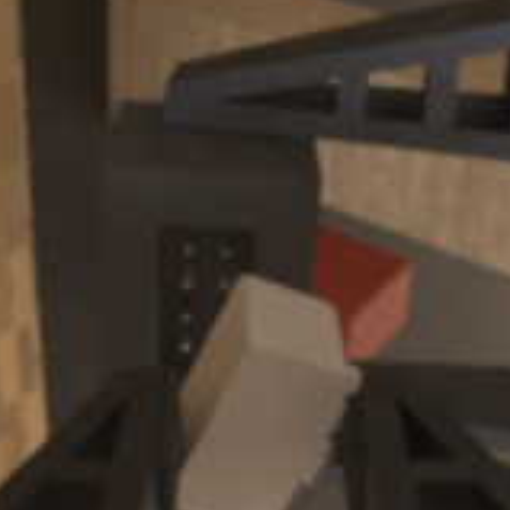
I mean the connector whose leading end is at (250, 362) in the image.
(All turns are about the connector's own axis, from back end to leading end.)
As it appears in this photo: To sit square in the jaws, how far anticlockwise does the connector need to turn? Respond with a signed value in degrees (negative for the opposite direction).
25
